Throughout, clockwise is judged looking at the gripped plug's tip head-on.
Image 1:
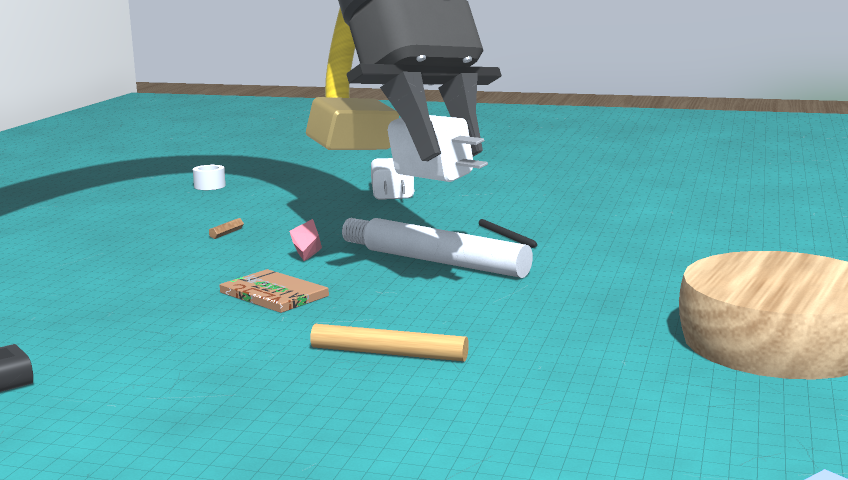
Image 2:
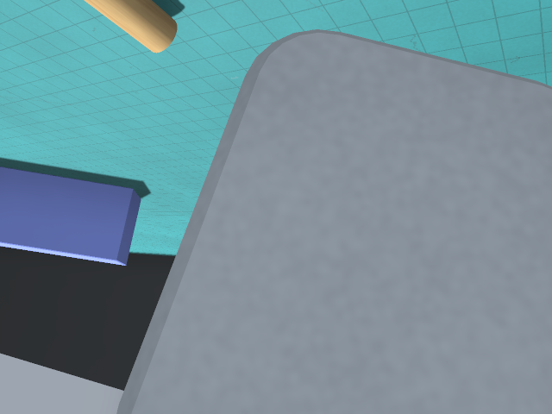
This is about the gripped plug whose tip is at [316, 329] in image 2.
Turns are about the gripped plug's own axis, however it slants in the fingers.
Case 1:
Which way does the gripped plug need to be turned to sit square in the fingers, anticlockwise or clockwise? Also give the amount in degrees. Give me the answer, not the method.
16.2 degrees clockwise
